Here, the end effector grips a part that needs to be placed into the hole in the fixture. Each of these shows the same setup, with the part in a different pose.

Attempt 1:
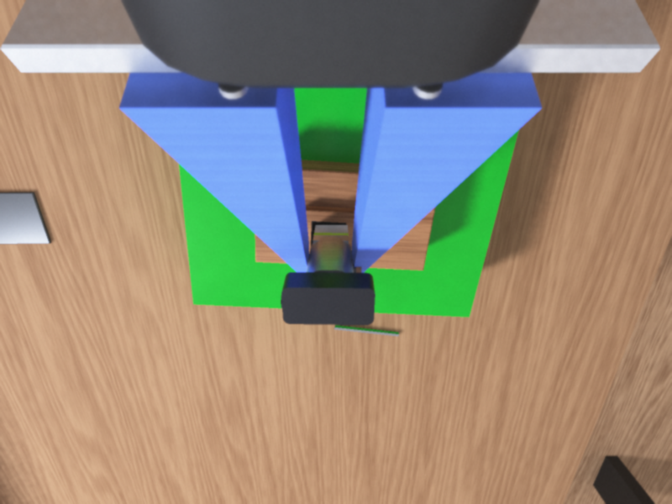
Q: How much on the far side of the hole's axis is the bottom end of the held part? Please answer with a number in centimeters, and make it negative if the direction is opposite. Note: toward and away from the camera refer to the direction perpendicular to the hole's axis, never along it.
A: 0.03
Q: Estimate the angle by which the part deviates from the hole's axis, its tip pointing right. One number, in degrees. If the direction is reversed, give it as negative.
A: 2.1
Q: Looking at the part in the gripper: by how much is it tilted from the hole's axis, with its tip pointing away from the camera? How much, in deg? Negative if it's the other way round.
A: 1.8
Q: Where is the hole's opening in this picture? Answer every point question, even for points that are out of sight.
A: (328, 238)
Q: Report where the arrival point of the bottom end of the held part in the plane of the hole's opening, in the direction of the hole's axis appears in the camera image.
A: (331, 238)

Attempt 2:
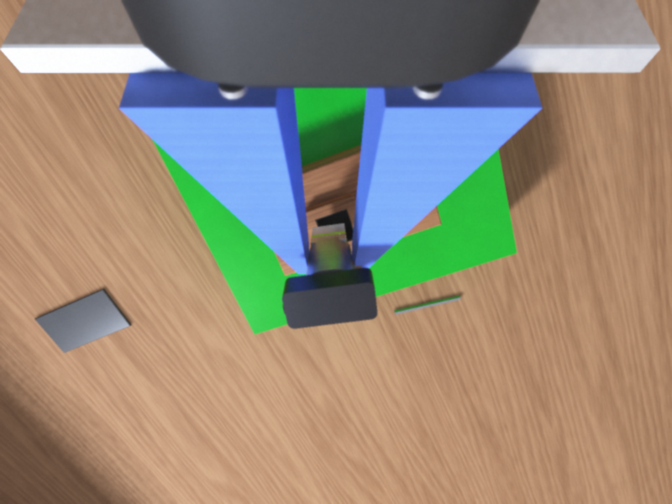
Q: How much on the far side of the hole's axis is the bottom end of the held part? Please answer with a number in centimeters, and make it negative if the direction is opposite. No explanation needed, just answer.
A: 0.22
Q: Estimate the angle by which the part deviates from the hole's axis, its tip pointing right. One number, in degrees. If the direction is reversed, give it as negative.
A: 0.0
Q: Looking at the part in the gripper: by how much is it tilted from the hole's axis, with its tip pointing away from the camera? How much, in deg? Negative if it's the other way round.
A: 0.0
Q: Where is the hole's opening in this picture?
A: (336, 229)
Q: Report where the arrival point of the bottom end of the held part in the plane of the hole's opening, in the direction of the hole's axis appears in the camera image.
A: (330, 233)

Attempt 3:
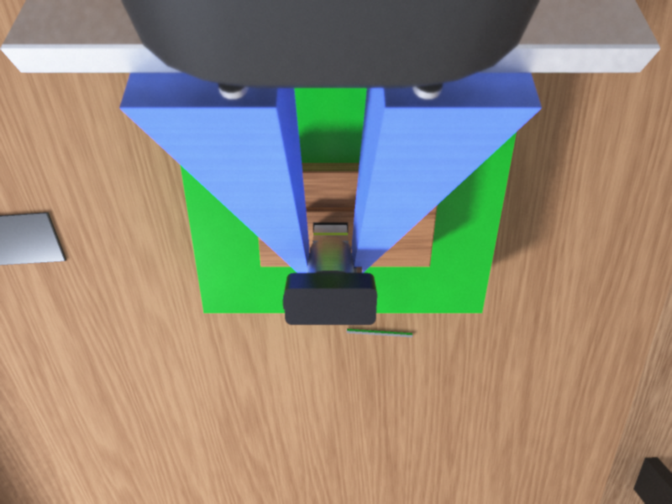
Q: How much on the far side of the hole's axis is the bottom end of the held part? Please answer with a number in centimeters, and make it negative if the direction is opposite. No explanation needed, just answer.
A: 0.00
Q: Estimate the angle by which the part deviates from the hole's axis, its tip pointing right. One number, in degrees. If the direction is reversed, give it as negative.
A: 0.0
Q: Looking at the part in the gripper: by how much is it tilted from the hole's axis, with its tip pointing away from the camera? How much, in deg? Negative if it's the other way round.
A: 0.0
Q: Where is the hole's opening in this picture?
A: (330, 238)
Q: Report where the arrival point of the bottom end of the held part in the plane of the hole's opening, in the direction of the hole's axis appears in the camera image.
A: (330, 238)

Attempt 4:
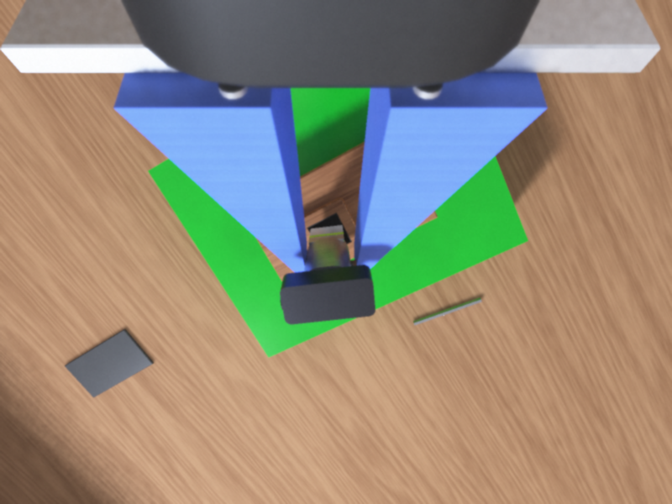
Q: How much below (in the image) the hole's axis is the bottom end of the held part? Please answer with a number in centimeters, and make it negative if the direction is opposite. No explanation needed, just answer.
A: 0.17
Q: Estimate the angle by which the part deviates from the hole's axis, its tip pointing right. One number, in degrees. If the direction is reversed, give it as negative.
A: -2.9
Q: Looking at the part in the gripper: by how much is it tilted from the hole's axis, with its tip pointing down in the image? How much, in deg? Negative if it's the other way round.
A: -3.2
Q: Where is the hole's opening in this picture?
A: (329, 234)
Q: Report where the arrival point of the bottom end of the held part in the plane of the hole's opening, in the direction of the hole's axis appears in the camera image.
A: (329, 237)

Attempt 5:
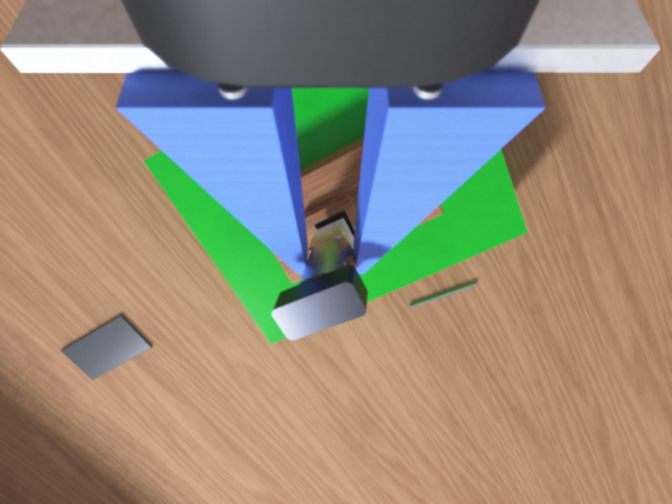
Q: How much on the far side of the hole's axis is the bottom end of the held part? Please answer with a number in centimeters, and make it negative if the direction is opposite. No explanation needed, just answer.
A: 0.02
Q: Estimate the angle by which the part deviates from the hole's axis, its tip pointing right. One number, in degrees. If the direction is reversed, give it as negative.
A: 6.6
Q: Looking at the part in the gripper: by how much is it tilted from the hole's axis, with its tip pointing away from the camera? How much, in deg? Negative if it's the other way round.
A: -3.0
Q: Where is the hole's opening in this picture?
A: (336, 231)
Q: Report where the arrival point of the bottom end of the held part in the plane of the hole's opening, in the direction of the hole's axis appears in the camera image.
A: (336, 231)

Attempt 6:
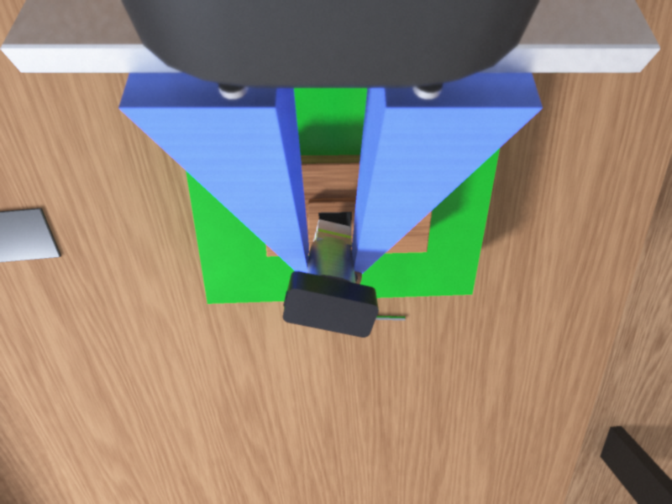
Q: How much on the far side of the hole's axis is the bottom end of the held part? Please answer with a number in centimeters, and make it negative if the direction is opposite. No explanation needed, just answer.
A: -0.07
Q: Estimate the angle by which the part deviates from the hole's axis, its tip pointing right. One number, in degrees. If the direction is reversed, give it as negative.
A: 4.3
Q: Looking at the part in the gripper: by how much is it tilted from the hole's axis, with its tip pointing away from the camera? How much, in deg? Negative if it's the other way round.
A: -1.5
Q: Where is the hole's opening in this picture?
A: (335, 227)
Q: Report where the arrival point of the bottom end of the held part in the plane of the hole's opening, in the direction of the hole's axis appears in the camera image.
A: (329, 227)

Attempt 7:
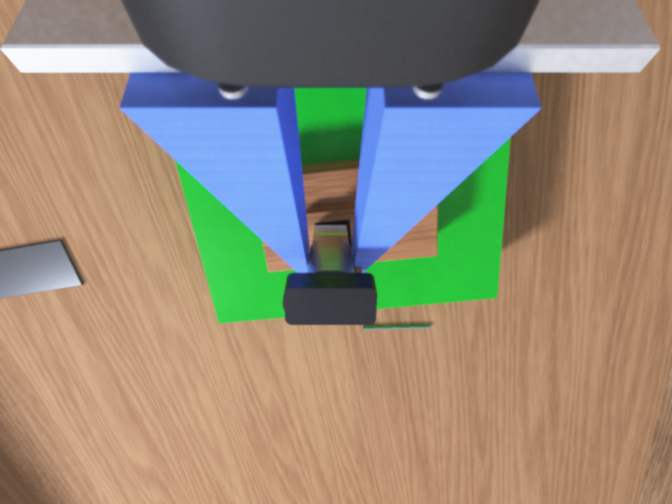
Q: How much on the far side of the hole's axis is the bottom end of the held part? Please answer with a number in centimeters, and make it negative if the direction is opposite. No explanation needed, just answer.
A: 0.06
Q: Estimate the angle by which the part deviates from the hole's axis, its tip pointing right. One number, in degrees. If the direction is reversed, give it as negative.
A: 0.0
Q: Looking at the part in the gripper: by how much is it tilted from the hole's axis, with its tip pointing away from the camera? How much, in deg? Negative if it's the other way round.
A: -0.1
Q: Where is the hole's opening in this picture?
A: (333, 237)
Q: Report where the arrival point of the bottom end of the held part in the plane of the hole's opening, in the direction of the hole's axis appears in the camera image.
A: (330, 238)

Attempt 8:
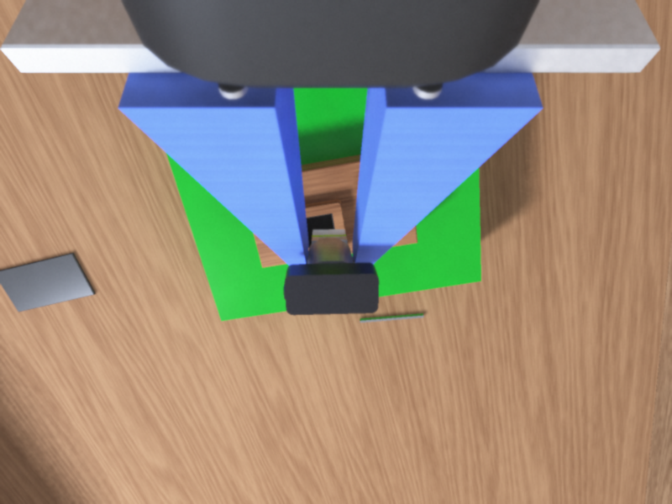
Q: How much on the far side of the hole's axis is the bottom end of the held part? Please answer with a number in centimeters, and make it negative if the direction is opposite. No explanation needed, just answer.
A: 0.11
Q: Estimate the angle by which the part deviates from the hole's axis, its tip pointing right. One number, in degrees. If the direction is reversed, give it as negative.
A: -0.7
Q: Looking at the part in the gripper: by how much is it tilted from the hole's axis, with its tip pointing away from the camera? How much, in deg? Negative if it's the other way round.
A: 5.1
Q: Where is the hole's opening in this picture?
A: (319, 231)
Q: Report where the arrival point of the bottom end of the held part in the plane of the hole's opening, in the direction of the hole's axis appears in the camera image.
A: (328, 233)
